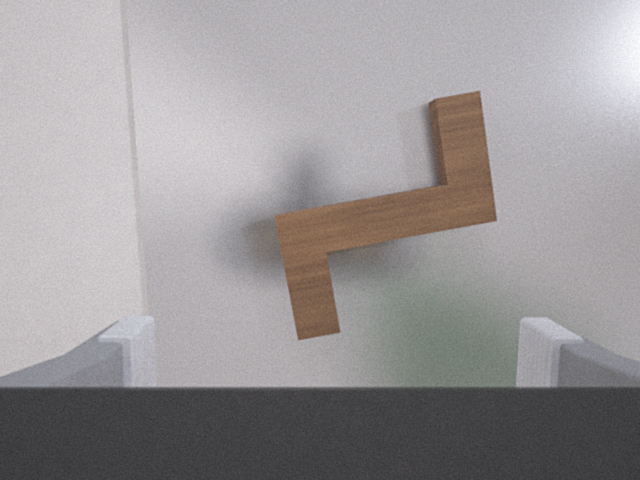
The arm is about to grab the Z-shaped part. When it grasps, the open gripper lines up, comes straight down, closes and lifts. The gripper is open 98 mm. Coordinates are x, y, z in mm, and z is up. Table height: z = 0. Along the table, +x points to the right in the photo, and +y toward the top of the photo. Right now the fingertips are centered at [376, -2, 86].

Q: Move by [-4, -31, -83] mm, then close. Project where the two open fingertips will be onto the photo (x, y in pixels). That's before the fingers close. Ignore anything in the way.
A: [205, 358] and [425, 358]

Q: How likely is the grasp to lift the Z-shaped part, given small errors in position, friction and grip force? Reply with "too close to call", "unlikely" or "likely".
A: unlikely
